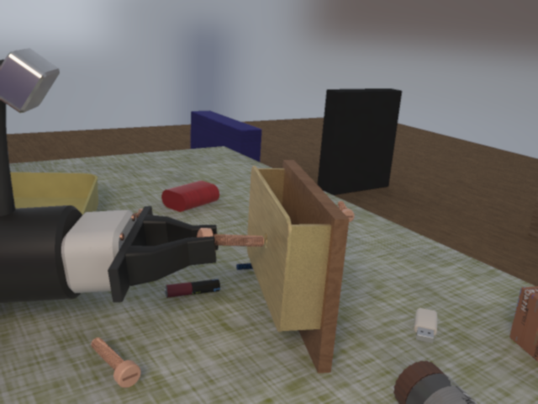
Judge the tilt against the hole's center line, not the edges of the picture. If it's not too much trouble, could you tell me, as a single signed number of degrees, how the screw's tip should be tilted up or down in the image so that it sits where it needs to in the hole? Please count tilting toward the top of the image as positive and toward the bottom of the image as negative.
+2°

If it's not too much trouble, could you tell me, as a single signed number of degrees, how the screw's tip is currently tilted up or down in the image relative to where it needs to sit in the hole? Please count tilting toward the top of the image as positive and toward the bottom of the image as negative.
-2°

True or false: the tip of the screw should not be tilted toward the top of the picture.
False

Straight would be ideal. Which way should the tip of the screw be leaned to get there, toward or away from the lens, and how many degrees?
Toward the lens, 12°

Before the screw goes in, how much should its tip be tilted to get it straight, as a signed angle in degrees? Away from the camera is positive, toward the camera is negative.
-12°

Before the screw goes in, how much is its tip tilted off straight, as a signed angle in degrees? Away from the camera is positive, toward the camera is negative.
+12°
